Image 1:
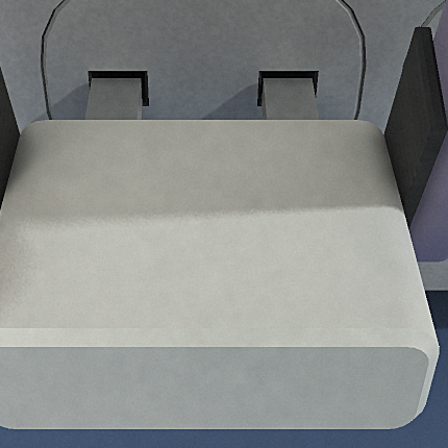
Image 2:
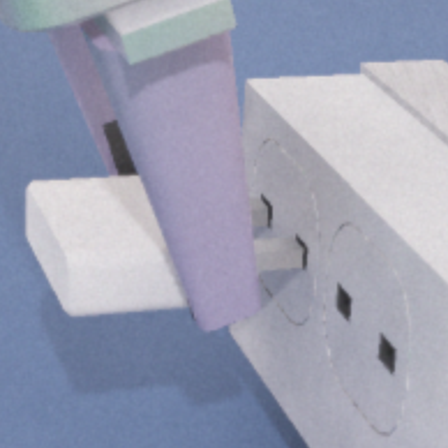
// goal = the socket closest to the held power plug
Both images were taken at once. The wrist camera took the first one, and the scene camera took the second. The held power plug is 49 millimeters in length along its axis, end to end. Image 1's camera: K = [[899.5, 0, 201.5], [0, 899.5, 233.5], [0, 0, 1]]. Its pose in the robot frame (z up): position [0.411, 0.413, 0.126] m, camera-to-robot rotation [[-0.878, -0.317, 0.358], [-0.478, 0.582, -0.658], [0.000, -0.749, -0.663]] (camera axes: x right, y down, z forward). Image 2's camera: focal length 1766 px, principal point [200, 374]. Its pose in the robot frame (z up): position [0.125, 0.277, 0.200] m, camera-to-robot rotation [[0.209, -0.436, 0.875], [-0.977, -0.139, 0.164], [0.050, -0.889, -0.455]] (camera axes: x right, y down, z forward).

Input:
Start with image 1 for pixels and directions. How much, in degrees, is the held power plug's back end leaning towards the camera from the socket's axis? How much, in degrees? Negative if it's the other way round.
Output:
0.0

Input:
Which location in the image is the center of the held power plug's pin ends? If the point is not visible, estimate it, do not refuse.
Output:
[201, 89]

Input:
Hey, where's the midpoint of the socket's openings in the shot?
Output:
[203, 88]

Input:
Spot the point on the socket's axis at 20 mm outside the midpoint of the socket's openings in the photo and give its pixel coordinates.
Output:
[203, 184]

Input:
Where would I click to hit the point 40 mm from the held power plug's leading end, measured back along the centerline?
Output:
[201, 313]

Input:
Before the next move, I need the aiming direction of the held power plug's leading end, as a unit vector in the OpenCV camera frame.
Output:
[0.00, -0.66, 0.75]

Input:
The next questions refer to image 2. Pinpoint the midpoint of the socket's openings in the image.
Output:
[283, 231]

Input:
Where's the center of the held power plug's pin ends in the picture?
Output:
[282, 231]

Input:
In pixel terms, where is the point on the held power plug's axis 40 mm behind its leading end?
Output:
[92, 244]

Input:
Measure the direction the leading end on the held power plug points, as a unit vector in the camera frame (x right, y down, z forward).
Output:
[0.96, -0.09, 0.27]

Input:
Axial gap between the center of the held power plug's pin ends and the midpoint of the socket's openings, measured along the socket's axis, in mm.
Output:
0.1 mm

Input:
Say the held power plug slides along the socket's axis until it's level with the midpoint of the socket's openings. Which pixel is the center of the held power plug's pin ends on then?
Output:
[282, 231]

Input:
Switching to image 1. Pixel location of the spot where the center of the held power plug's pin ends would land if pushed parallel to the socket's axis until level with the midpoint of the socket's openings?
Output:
[201, 88]
